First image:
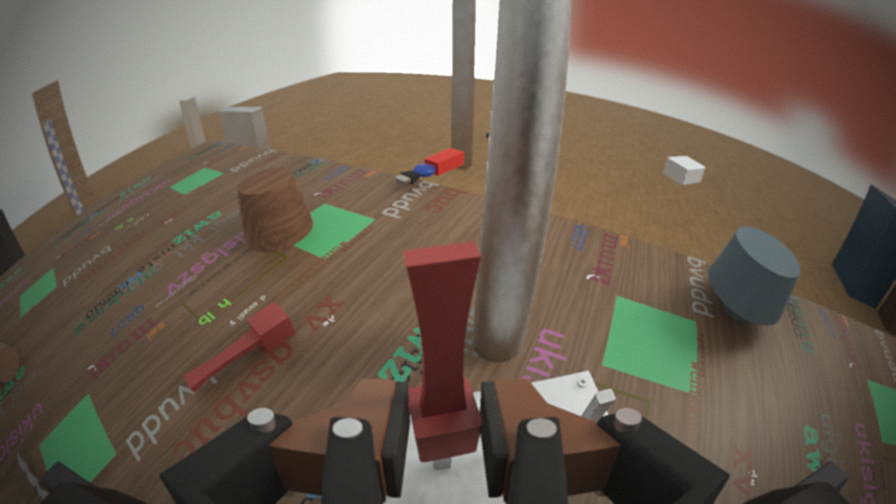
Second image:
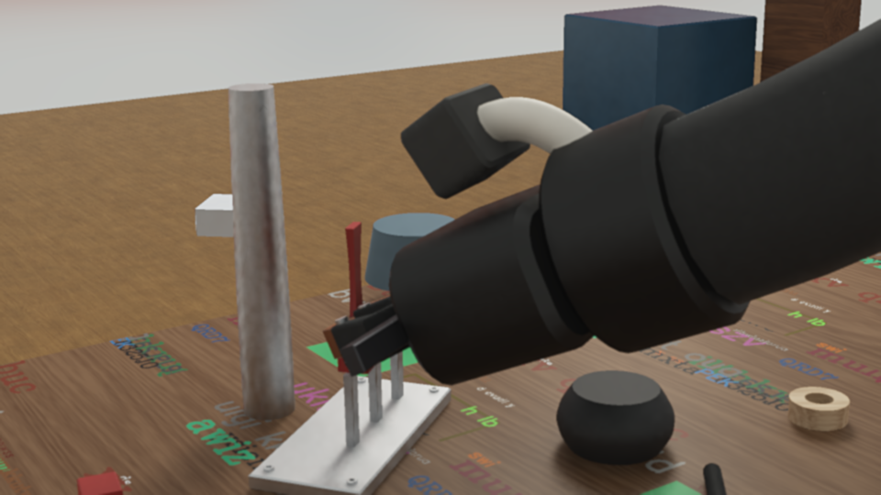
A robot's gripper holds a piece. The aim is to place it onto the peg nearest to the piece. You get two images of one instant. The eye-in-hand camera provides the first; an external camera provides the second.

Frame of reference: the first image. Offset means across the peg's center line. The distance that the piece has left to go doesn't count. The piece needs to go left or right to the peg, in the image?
Left

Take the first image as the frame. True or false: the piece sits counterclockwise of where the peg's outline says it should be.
True.

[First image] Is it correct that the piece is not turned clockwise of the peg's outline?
Yes

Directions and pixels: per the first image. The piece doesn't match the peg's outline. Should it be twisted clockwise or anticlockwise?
clockwise

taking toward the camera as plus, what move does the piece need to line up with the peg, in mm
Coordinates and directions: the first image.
-3 mm

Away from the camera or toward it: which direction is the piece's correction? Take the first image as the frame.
Away from the camera.

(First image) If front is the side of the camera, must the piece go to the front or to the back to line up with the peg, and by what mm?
To the back, 3 mm.

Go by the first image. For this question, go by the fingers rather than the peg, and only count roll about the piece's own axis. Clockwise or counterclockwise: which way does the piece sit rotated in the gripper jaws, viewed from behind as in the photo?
Counterclockwise

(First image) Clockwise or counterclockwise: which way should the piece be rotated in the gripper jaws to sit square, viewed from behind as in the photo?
Clockwise
